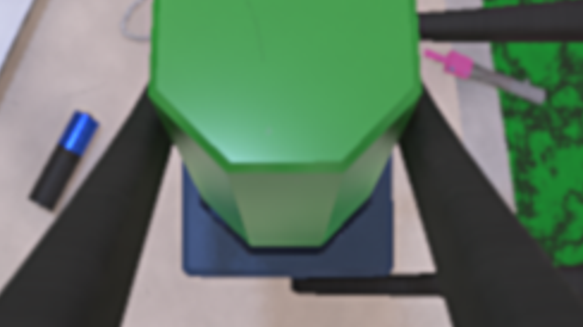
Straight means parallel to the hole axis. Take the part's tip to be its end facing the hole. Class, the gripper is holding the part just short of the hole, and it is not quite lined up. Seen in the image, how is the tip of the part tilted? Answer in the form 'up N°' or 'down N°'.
down 6°
